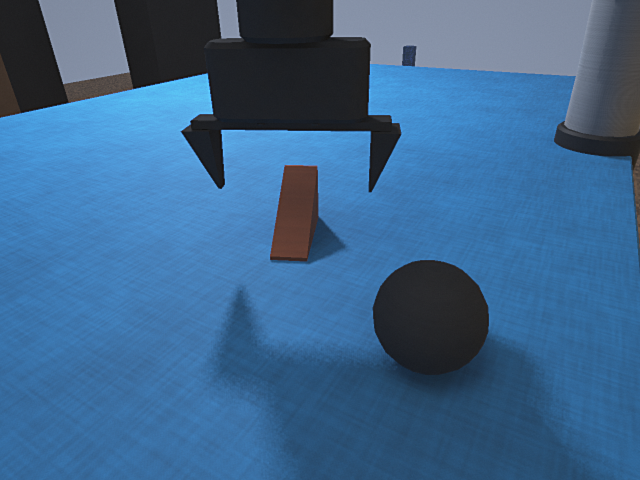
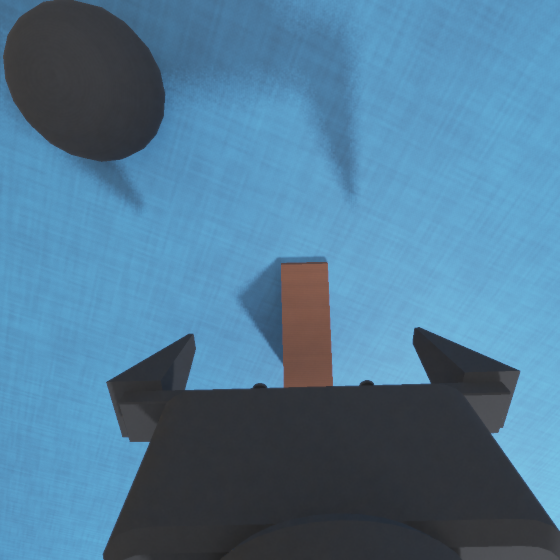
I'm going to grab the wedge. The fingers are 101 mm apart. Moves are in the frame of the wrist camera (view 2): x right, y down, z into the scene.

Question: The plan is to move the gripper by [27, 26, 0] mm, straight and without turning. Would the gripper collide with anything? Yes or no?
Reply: No
